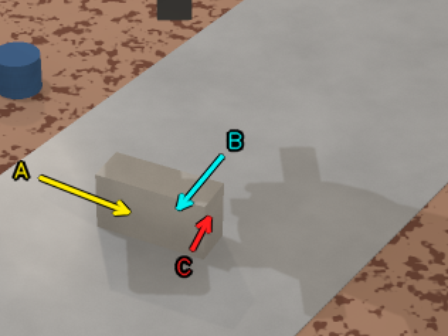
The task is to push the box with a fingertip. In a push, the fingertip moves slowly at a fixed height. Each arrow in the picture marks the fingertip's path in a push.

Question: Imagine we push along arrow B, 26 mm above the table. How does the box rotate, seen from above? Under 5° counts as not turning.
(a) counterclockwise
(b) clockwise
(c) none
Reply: b
